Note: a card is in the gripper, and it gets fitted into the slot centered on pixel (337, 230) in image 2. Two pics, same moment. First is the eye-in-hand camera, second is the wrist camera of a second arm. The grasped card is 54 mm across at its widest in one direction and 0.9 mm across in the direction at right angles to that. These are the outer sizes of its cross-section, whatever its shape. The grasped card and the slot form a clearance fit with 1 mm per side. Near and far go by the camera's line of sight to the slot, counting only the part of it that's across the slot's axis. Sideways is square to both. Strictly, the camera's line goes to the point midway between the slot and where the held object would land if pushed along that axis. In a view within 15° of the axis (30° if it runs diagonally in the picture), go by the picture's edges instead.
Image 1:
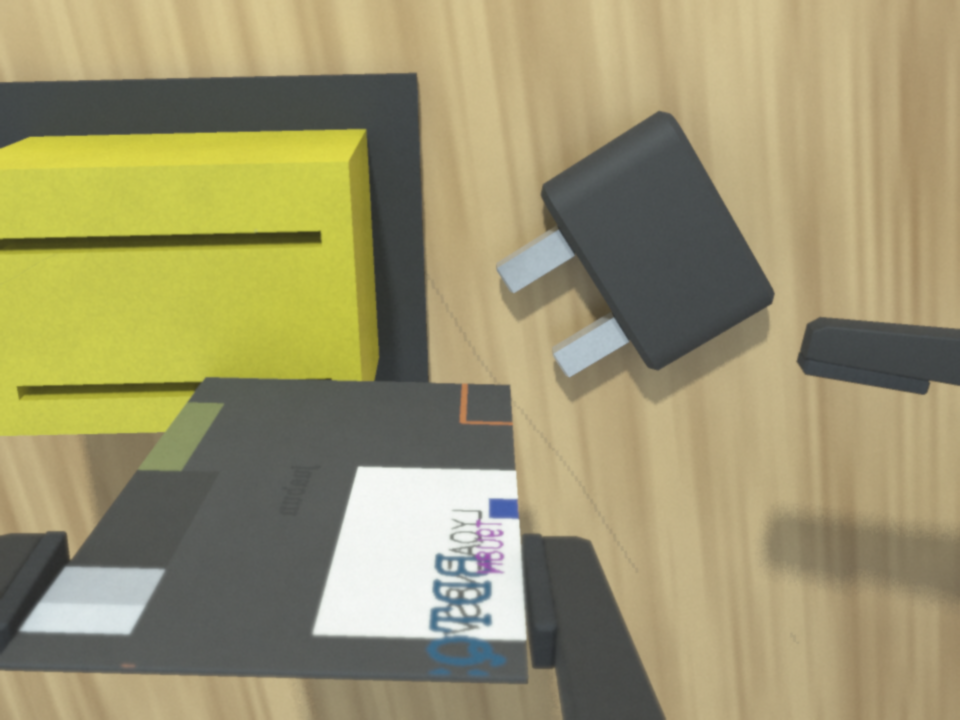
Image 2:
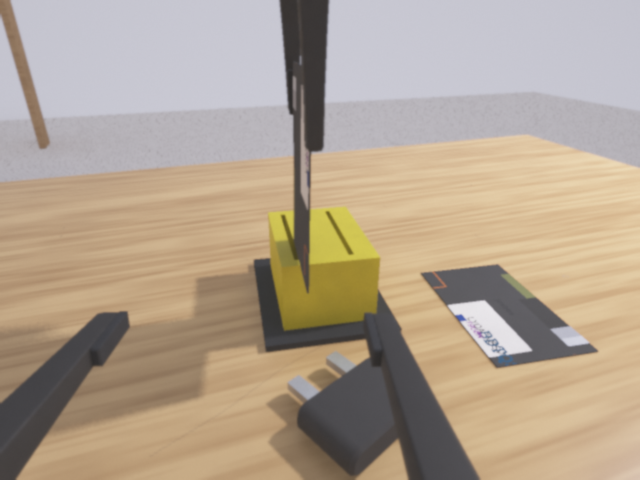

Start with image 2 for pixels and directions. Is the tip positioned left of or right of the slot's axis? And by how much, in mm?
Left, 18.8 mm
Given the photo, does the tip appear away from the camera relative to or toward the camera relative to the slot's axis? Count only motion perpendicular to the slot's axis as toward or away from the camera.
Toward
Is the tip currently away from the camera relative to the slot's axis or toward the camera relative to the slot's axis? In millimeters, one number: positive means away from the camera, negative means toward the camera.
-37.3
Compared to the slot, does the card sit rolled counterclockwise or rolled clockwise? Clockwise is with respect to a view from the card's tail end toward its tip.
Clockwise
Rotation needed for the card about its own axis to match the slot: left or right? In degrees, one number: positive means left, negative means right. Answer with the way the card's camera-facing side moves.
-3
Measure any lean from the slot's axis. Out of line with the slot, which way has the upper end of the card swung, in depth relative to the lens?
Away from the lens
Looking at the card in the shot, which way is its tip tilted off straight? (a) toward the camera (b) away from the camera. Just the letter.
a
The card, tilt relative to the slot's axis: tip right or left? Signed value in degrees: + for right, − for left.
-1
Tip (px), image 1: [358, 382]
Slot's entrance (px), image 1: [156, 242]
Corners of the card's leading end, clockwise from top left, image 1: [213, 376], [502, 384], [502, 388], [214, 381]
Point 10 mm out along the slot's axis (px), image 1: [140, 258]
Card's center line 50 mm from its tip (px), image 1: [315, 511]
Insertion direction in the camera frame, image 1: [-0.02, -0.34, 0.94]
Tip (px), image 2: [300, 263]
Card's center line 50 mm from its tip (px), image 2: [300, 157]
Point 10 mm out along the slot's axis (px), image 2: [338, 213]
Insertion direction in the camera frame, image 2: [0.00, 0.89, 0.45]
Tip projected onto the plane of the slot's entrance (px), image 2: [300, 264]
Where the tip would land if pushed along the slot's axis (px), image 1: [358, 381]
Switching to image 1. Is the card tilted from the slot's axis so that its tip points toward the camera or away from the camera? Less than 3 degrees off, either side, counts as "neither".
neither
